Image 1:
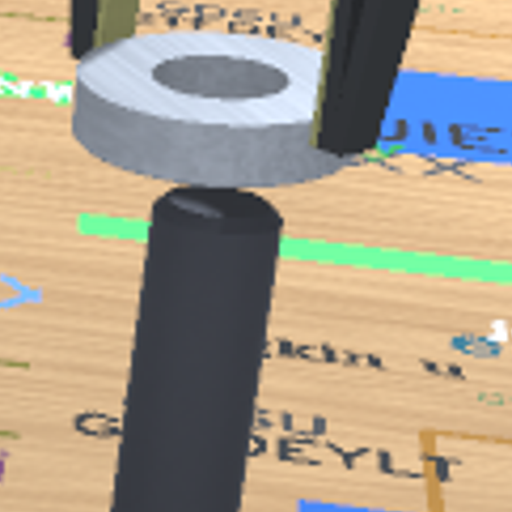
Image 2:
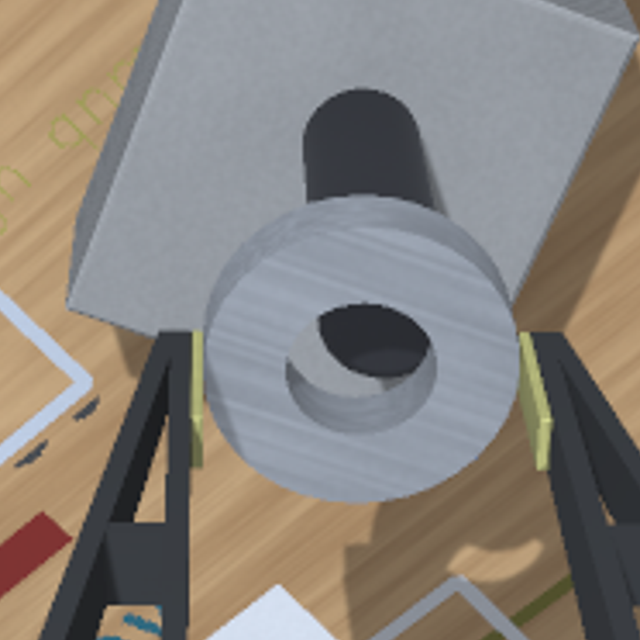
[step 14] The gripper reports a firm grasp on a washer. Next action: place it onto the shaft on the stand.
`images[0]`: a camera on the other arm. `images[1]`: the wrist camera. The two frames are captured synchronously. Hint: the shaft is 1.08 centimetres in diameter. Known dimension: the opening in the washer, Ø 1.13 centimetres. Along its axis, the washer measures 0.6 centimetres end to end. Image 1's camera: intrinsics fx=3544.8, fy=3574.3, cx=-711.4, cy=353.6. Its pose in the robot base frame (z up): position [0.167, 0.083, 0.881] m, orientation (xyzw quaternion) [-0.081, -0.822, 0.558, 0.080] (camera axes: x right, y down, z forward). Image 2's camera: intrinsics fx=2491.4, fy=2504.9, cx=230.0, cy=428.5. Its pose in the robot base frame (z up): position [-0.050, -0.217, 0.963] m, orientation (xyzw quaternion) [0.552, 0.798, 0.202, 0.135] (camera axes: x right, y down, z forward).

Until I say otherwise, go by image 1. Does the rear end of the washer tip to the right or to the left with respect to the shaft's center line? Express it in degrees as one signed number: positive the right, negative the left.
-2
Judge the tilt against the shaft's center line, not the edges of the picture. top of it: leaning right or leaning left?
left
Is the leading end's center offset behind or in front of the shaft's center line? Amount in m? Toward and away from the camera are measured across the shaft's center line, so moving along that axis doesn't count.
Behind, 0.0026 m
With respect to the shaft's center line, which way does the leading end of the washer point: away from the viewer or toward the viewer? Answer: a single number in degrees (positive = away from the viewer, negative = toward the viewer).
+3
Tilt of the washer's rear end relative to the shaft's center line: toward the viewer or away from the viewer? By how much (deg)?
Toward, 3 degrees
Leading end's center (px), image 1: [214, 139]
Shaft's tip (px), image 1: [219, 200]
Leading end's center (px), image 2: [357, 333]
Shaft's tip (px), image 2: [387, 323]
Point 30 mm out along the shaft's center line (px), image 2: [414, 516]
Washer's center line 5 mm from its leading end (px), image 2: [361, 366]
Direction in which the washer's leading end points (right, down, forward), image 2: [-0.01, -0.53, 0.85]
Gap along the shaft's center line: 0.0045 m
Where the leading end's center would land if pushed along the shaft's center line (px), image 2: [354, 308]
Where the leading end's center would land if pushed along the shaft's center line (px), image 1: [207, 189]
